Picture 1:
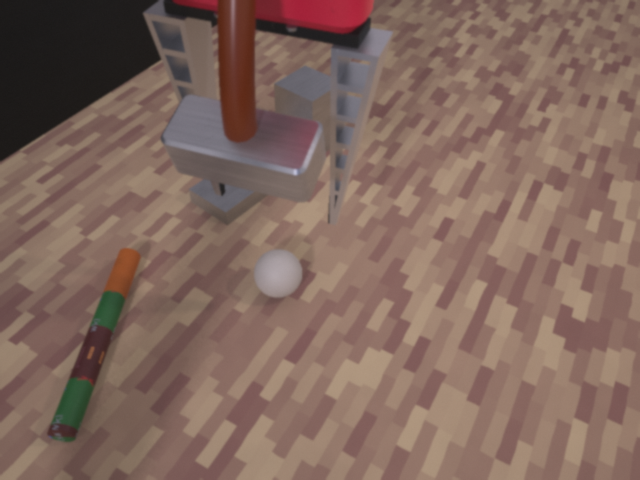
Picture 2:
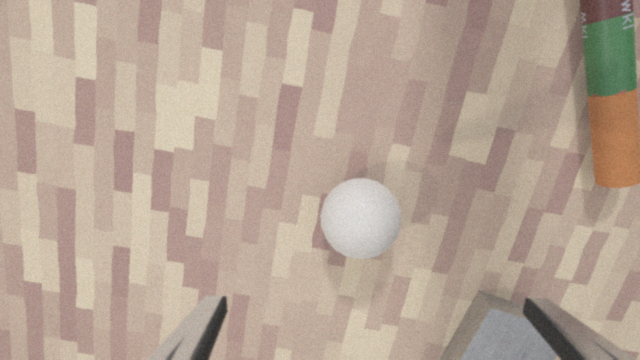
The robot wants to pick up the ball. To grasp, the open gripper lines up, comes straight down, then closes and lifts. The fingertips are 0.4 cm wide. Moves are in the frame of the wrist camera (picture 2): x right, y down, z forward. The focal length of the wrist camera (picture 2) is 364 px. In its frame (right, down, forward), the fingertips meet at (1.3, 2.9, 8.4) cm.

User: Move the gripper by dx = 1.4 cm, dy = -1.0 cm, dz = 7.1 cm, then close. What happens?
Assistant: It's held firmly, and lifts cleanly.
